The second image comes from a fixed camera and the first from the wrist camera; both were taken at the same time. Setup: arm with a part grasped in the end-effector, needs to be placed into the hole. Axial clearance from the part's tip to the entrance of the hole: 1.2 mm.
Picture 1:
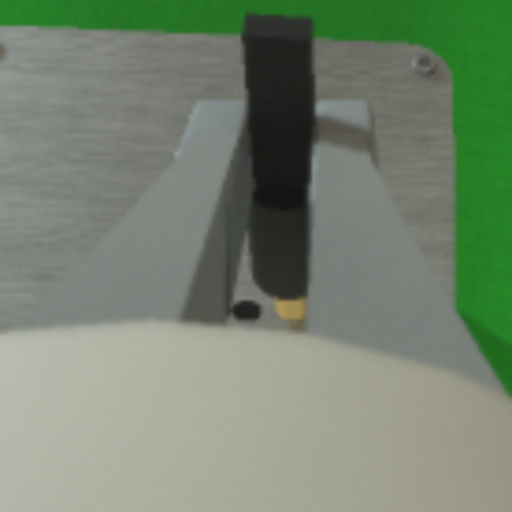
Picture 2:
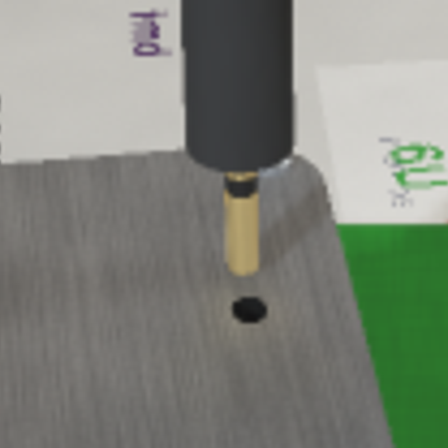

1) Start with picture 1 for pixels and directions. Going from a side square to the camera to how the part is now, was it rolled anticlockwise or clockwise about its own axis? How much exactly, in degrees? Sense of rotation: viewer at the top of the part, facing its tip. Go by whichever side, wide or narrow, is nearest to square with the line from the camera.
Can't tell exactly from this view: probably between 36° clockwise and 3° clockwise. I'd look again from closer, or from another side.
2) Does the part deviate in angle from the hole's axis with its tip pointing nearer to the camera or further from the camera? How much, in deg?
0°
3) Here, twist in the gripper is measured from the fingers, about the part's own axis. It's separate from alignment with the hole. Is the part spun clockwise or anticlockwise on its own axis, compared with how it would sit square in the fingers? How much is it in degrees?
Unclear from this view: probably between 23° clockwise and 7° anticlockwise. I'd look again from closer, or from another side.
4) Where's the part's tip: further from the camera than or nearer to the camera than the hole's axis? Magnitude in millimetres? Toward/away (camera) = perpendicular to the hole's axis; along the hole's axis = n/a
1 mm nearer
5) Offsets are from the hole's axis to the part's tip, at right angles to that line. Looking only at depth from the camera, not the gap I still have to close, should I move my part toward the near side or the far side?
Toward the far side.
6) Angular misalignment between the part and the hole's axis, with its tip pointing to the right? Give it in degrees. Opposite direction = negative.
0
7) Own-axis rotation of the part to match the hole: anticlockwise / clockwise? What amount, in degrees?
Can't tell exactly from this view: probably between 10° clockwise and 21° anticlockwise. I'd look again from closer, or from another side.
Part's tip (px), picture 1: [291, 310]
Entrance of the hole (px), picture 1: [247, 310]
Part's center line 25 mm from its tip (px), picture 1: [287, 234]
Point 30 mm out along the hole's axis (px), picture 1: [238, 218]
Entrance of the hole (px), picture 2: [249, 310]
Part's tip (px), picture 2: [243, 263]
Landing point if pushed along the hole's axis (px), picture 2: [243, 272]
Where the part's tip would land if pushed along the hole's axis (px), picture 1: [291, 313]
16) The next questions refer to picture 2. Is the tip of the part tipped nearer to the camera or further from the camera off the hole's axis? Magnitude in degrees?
0°
